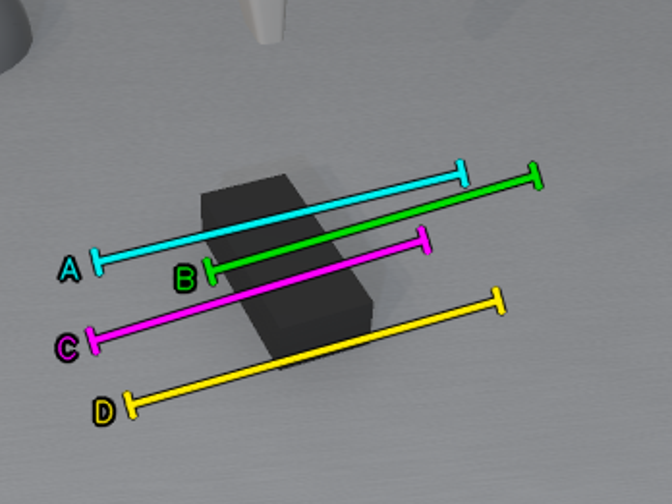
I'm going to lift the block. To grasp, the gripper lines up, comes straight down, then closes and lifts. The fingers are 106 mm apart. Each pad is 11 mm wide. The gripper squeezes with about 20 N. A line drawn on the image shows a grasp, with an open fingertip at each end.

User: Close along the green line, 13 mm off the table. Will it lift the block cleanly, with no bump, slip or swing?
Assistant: Yes
